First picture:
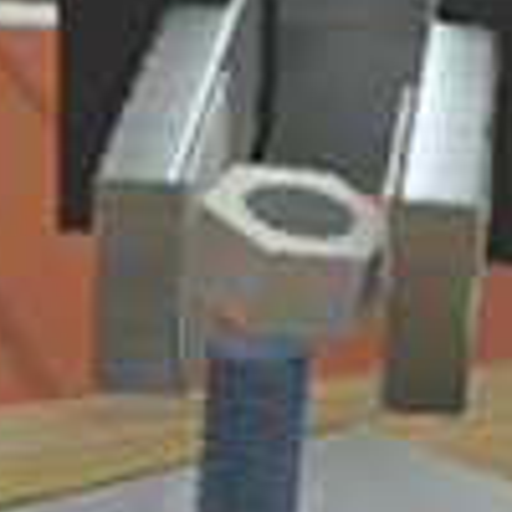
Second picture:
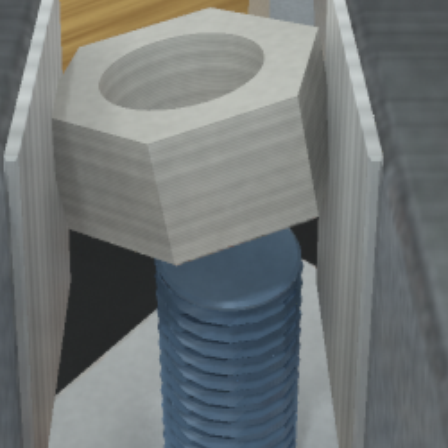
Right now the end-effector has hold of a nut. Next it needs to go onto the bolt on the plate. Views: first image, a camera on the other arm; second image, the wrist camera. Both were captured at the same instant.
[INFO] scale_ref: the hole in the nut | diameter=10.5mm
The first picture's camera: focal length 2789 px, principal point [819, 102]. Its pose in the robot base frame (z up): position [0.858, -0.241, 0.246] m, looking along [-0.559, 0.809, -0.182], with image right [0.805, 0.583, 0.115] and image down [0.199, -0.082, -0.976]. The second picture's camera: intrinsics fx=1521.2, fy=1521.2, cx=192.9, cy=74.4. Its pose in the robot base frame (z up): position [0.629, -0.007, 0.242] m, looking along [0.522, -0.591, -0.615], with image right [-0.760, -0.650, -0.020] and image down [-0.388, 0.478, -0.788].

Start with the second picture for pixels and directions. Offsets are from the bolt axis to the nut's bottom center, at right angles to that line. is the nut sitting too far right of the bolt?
no
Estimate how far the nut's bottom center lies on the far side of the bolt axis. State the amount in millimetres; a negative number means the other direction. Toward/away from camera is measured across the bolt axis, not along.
0.6
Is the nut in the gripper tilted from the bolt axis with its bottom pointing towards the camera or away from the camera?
towards
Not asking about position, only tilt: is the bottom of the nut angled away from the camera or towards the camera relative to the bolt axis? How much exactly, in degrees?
towards, 12°
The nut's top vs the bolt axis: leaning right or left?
left
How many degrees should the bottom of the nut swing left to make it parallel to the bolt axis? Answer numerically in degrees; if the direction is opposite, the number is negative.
10
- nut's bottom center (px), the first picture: [279, 290]
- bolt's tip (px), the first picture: [260, 342]
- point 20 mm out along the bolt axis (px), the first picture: [277, 133]
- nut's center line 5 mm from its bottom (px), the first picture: [291, 244]
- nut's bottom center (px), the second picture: [206, 187]
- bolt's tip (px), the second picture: [228, 251]
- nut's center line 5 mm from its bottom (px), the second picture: [191, 119]
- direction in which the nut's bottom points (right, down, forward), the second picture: [0.18, 0.89, 0.42]
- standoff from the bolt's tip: 5.3 mm
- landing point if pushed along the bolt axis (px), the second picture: [207, 246]
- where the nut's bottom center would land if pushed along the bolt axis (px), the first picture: [275, 345]
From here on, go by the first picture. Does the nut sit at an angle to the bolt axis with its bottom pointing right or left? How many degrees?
left, 8°
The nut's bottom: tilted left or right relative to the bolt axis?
left
